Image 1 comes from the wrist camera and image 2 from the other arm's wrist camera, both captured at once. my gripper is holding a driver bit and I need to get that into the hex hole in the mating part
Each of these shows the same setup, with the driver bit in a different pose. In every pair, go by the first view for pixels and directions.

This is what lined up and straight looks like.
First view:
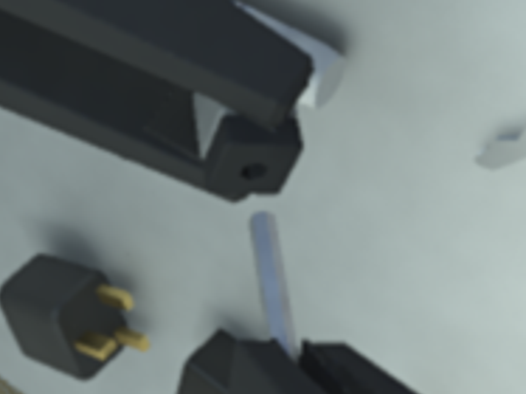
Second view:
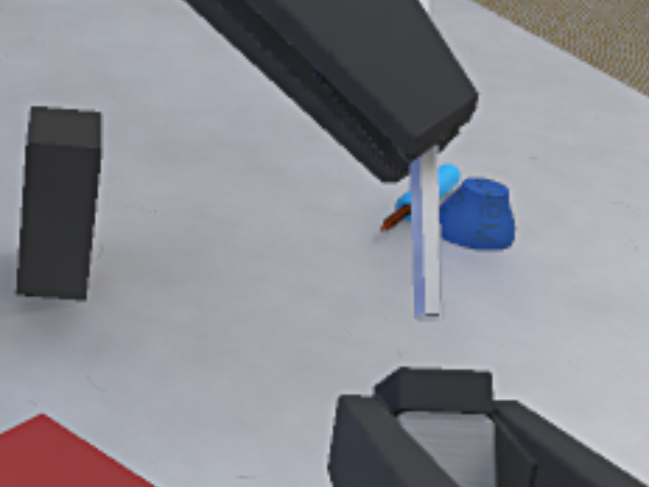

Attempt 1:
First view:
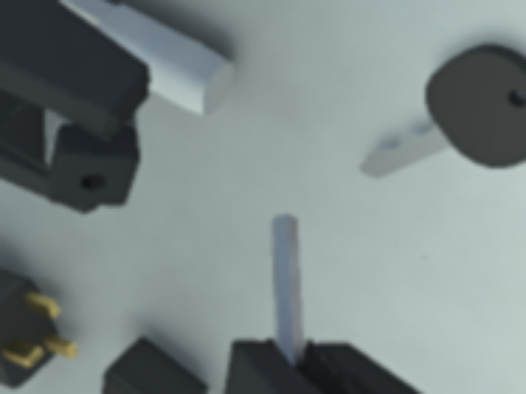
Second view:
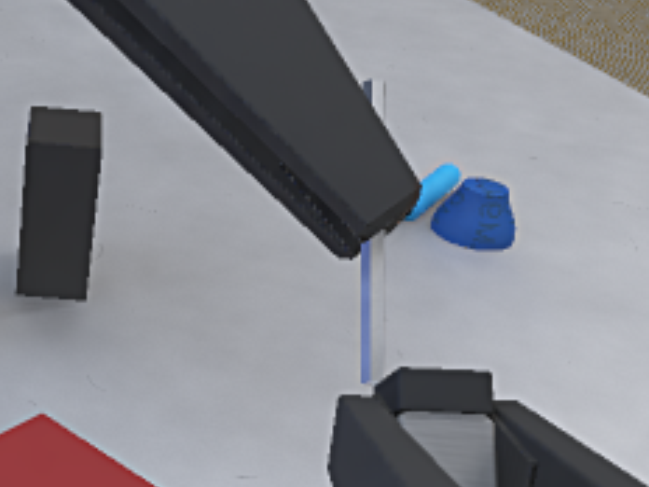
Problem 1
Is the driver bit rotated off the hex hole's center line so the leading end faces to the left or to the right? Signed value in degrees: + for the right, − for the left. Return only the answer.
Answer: 6
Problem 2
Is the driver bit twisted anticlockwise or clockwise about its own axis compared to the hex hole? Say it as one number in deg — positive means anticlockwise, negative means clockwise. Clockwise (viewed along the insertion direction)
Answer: 4
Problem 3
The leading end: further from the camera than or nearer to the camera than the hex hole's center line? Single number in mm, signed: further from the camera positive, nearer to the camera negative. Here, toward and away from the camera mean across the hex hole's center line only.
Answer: 11
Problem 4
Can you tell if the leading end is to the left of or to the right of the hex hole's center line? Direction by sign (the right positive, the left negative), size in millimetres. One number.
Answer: 32
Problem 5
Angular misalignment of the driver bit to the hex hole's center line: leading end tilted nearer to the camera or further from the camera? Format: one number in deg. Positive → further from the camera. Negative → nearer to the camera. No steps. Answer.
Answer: 3
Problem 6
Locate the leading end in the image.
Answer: x=284, y=219
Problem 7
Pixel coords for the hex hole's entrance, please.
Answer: x=93, y=182
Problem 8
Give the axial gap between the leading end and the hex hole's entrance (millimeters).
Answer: 6

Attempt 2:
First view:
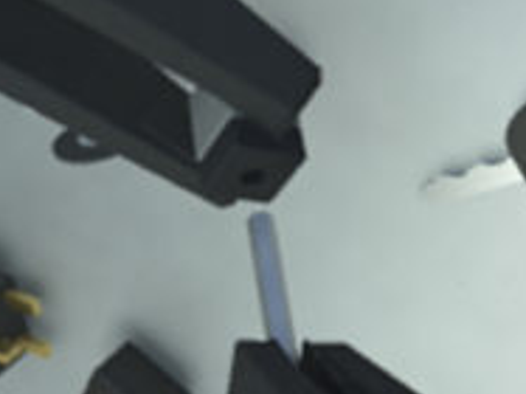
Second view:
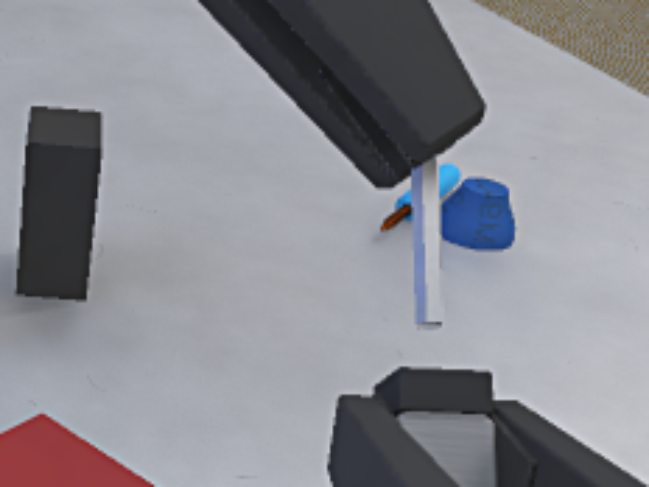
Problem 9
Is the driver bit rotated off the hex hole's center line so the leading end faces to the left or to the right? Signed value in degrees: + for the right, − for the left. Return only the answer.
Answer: 0
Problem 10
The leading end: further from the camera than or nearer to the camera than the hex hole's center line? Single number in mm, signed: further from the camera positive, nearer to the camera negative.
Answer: 0
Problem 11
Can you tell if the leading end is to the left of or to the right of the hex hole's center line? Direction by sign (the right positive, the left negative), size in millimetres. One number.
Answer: 0
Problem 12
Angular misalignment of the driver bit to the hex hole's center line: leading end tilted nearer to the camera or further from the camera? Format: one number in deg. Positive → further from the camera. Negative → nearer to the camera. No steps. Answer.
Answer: 0
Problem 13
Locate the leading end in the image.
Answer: x=259, y=217
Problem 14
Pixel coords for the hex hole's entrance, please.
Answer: x=253, y=177
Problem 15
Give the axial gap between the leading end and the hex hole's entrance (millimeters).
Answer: 9

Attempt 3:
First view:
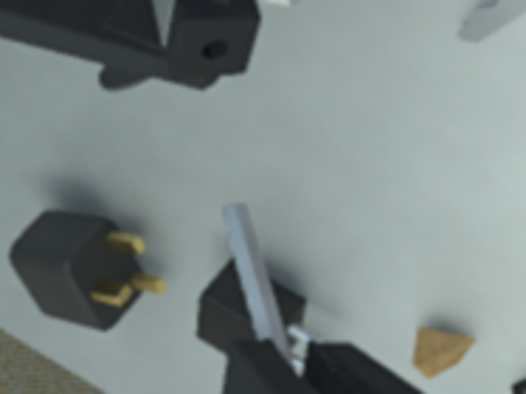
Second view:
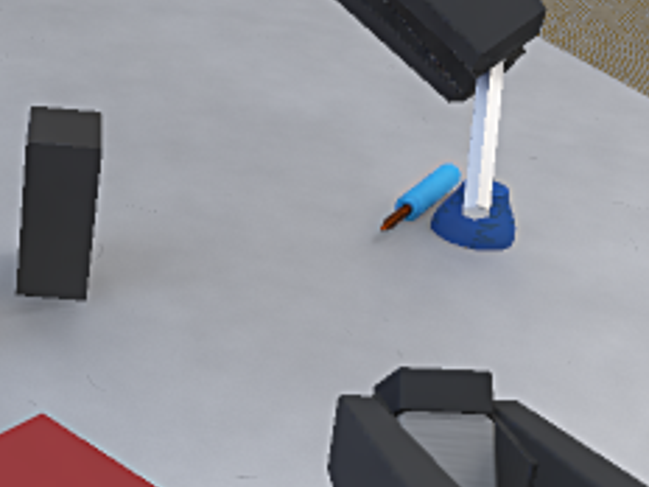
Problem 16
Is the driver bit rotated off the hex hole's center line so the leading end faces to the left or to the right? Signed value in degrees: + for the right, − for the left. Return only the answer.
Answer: -2
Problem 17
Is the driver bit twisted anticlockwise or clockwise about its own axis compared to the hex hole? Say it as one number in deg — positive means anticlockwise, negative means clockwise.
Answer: 14
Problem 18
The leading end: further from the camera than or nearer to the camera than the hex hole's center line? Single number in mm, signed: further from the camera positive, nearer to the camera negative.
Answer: 7
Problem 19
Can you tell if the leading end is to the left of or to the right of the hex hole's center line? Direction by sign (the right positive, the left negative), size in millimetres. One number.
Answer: -3
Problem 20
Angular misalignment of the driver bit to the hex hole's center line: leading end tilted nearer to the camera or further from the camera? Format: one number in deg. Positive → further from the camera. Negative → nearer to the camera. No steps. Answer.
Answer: -11
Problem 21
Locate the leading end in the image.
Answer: x=233, y=206
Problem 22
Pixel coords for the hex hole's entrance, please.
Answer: x=215, y=50
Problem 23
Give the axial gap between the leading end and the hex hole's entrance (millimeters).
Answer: 28

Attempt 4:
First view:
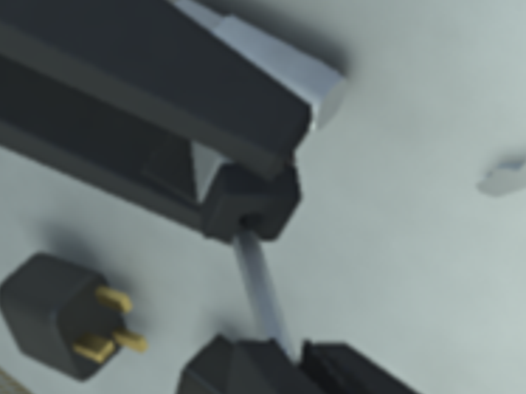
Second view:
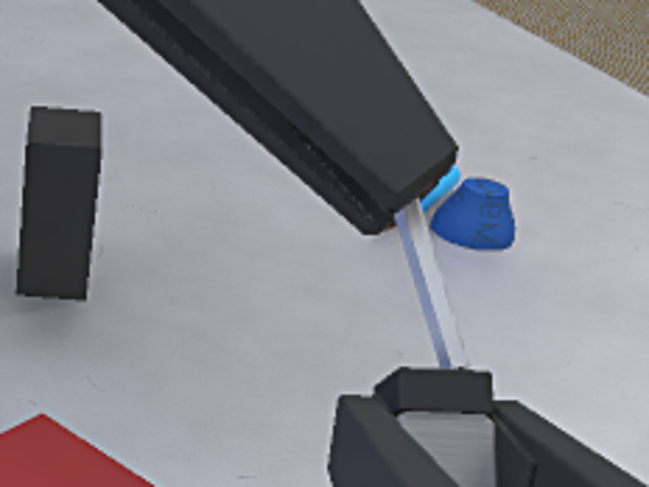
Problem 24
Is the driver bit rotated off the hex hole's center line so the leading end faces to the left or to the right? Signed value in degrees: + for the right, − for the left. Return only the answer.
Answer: -7
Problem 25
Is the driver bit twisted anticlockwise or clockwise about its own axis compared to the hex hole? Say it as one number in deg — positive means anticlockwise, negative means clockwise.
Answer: -6
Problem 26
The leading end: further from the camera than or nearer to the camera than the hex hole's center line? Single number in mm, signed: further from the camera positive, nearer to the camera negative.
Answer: 4
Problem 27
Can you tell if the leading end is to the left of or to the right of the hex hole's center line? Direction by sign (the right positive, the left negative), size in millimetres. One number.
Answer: -2
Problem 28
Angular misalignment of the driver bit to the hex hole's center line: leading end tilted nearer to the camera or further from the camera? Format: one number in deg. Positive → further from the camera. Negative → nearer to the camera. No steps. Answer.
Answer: 13
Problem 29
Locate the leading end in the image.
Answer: x=244, y=238
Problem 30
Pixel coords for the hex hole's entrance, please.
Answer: x=251, y=219
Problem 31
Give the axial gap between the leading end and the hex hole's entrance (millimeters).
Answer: 1
